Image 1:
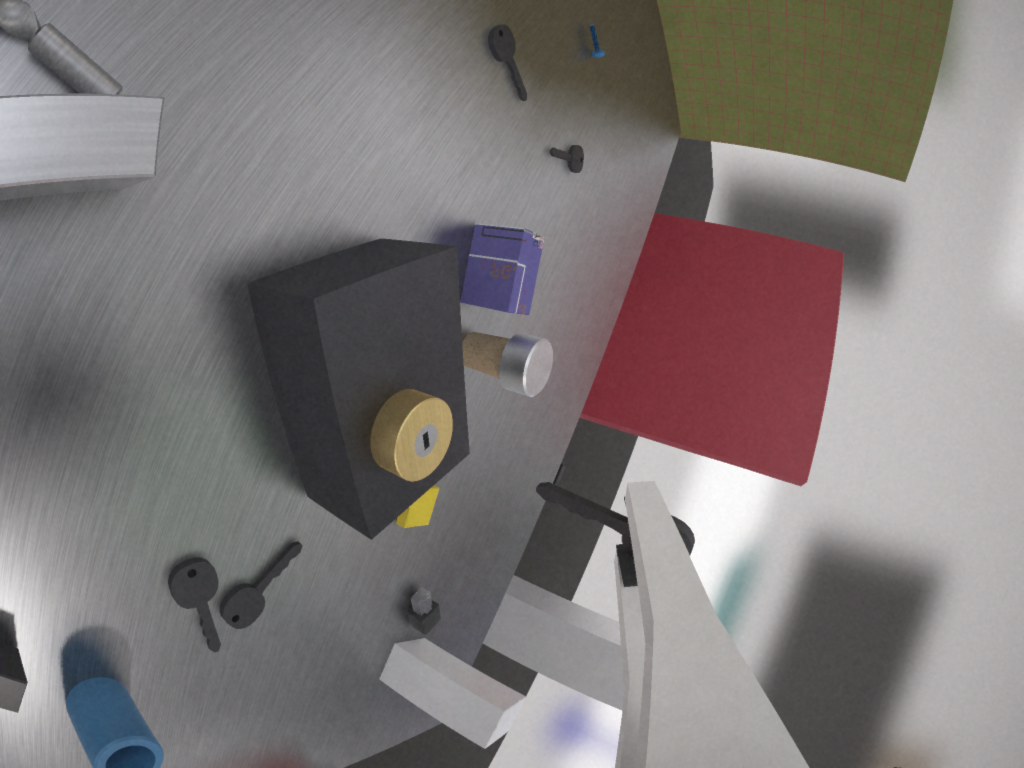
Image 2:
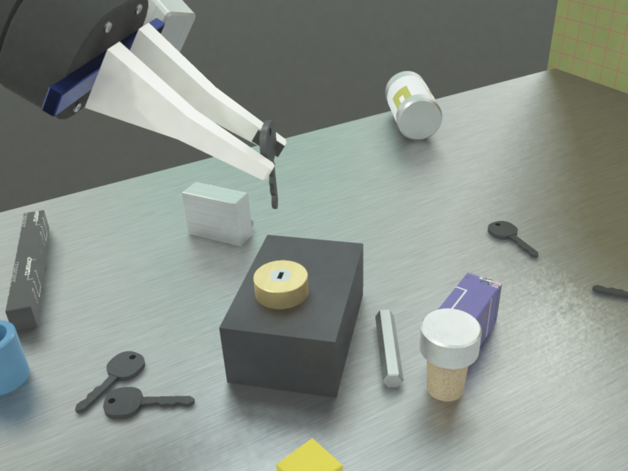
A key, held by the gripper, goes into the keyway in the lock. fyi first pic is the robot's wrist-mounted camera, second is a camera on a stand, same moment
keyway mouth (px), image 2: [280, 275]
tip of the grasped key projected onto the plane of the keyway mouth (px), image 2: [280, 275]
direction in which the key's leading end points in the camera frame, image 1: [-0.84, -0.33, 0.42]
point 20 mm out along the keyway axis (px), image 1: [472, 460]
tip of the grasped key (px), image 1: [537, 487]
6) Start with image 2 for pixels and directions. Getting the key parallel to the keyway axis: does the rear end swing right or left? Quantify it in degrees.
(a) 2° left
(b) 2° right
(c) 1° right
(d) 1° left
b
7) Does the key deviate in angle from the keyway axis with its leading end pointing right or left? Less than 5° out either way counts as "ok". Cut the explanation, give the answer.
ok
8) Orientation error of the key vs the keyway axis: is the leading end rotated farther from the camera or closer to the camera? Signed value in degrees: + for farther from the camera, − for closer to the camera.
5
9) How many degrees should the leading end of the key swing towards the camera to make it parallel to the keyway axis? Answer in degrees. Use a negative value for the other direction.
5
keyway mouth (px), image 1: [426, 440]
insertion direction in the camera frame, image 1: [-0.85, -0.26, 0.46]
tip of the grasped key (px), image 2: [275, 208]
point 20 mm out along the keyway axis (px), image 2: [278, 245]
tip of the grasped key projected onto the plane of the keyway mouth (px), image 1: [426, 440]
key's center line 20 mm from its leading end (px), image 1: [597, 514]
